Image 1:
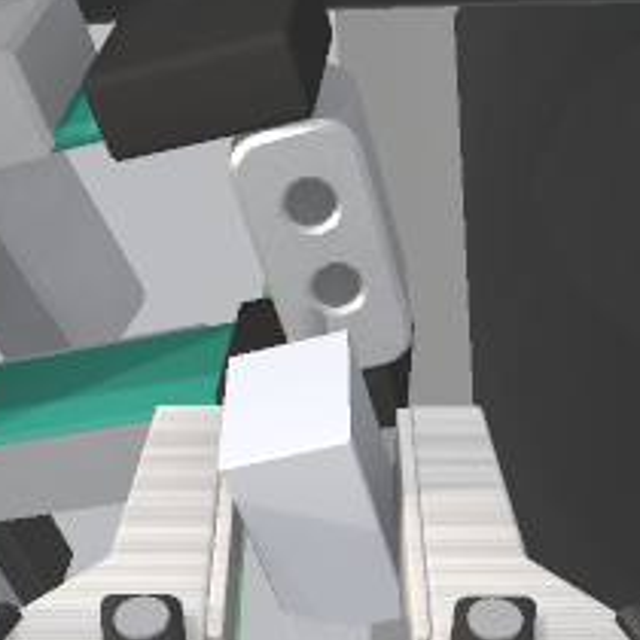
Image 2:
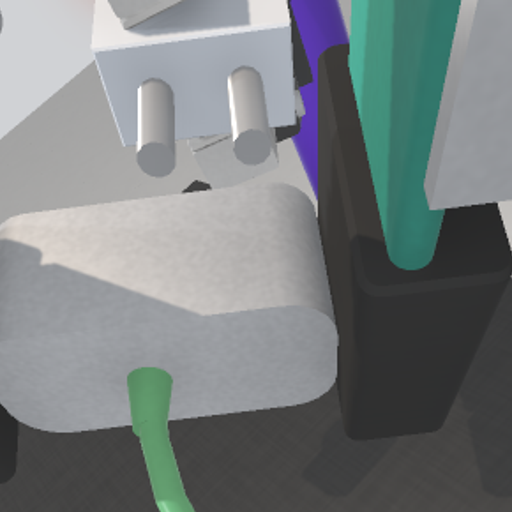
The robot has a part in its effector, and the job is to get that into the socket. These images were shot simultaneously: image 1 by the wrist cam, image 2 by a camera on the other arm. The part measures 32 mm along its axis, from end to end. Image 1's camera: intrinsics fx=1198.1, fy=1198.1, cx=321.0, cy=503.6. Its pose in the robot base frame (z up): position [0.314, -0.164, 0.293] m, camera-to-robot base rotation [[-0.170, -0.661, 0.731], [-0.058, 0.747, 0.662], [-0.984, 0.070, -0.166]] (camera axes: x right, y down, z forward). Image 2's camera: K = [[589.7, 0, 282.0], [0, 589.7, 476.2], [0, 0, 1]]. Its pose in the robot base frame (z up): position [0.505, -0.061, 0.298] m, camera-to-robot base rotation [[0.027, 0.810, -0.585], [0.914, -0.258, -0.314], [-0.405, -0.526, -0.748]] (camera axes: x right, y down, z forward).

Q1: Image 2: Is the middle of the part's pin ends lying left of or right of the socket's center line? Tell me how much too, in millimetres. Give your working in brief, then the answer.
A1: Leading end at x=204, y=154, socket at x=150, y=257
Gap along the axis ≈ 13.8 mm
Pushed straight in, it lands at x=208, y=232
Its miss has a component of 59.1 px right
Scale that way ≈ 8.82 px/mm
Offset = 59.1 / 8.82 = 6.7 mm
=> 6.7 mm right
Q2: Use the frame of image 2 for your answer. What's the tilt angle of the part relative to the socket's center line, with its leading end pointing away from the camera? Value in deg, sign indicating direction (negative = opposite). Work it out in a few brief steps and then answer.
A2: Leading end at x=204, y=154
30 mm back along its center line: x=196, y=21
If it were straight, that would be at x=196, y=22
The difference has a component of 0.4 px towards the camera
At about 7.76 px/mm, that's 0.4 / 7.76 = 0.1 mm
Its tail end leans asin(0.1 / 30) = 0° that way
=> 0
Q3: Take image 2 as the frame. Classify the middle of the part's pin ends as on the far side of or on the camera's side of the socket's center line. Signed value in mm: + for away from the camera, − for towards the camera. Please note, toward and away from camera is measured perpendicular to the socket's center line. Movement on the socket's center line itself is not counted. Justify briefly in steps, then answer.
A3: Image 2: leading end at x=204, y=154, socket at x=150, y=257
Image 1: leading end at x=321, y=364, socket at x=324, y=248
Let g be the gap along the axis, d the offset away from image 2's camera, and s the offset to the right in image 2
s ≈ 6.7 mm
In image 2 it looks 12.6 mm out along the axis: 0.68 g - 0.73 d + 0.05 s = 12.6
In image 1 it looks -0.4 mm across the axis (right is positive): 0.89 d + 0.46 s = -0.4
Solving: g = 13.8 mm, d = -3.9 mm
=> -3.9
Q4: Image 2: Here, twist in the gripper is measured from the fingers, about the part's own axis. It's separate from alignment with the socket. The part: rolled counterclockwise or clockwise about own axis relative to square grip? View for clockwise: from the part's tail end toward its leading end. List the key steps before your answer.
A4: Across its leading end, its midline runs from x=138, y=162 to x=270, y=145
Square in the fingers, that would run from x=146, y=178 to x=266, y=127
So it's rolled about 16° counterclockwise
=> Counterclockwise
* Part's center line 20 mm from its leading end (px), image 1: x=320, y=472
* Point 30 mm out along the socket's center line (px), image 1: x=324, y=392
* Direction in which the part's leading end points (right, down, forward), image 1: [0.00, -0.66, 0.75]
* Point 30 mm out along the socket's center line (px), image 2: x=151, y=102
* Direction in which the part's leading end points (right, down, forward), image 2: [0.10, 0.89, -0.45]
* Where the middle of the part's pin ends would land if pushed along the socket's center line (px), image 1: x=321, y=302
